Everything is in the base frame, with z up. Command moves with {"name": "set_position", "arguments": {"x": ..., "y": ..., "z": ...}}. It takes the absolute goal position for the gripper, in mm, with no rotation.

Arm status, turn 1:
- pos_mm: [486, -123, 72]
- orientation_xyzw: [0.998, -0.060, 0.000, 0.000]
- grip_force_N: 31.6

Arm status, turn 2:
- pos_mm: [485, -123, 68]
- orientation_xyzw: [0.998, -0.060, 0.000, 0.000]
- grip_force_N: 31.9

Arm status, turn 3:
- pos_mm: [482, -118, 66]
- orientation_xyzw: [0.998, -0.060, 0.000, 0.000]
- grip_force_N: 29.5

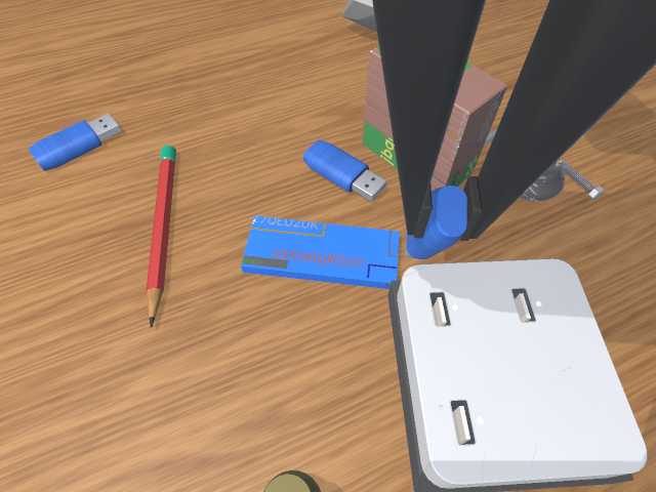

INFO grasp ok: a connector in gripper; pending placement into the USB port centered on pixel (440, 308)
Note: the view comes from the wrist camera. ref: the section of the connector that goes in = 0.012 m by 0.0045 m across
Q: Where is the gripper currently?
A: [482, -118, 66]
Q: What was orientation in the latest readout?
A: [0.998, -0.060, 0.000, 0.000]
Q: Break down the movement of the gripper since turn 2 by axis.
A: [-3, 5, -2]
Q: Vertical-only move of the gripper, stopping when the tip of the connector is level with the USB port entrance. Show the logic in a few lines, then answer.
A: Now at [482, -118, 66]
Move by [0, 0, -10]
x: 482 + 0 = 482
y: -118 + 0 = -118
z: 66 - 10 = 56
So: {"name": "set_position", "arguments": {"x": 482, "y": -118, "z": 56}}
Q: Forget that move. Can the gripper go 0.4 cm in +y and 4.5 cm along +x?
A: {"name": "set_position", "arguments": {"x": 527, "y": -114, "z": 66}}
